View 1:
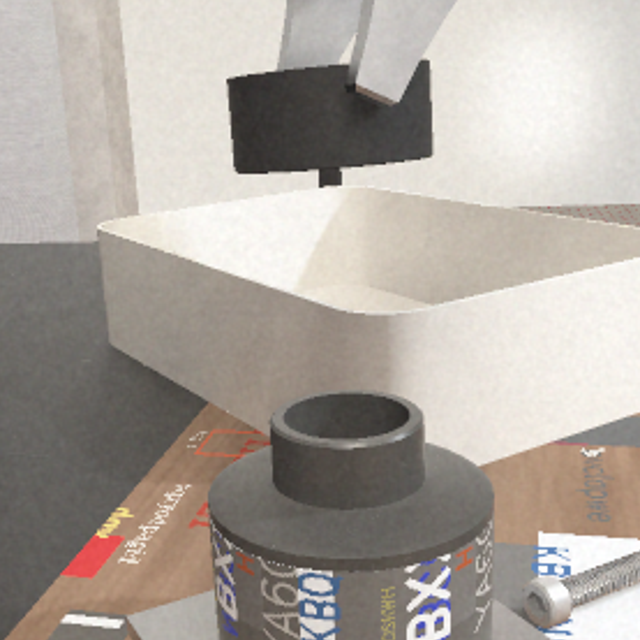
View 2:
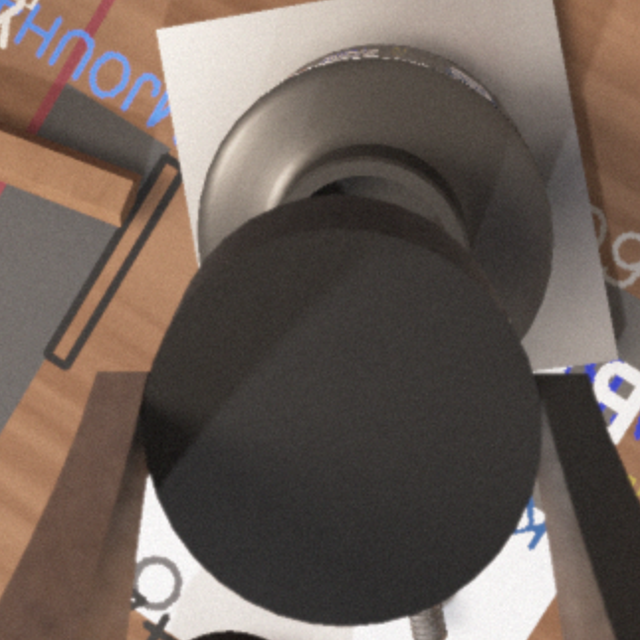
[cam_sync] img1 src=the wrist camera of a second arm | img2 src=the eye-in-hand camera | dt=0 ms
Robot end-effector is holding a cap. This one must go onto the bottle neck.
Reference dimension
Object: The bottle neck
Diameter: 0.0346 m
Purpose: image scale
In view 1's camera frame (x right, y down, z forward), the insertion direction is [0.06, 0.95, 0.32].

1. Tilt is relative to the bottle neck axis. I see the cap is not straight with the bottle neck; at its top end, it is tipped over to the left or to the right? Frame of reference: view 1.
It is tipped to the left.
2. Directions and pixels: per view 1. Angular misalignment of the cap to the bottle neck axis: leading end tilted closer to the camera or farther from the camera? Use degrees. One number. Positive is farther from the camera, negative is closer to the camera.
-4
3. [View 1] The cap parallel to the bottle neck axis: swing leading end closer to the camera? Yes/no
No
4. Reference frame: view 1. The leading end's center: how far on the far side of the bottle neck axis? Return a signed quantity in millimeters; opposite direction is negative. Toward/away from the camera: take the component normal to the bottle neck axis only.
-0.4
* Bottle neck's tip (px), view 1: [346, 414]
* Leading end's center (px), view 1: [332, 164]
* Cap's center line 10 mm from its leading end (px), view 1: [329, 113]
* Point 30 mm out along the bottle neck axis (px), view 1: [342, 284]
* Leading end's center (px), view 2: [340, 366]
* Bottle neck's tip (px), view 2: [366, 260]
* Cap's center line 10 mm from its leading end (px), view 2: [340, 397]
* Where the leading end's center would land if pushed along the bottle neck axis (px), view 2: [366, 252]
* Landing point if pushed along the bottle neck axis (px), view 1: [341, 415]
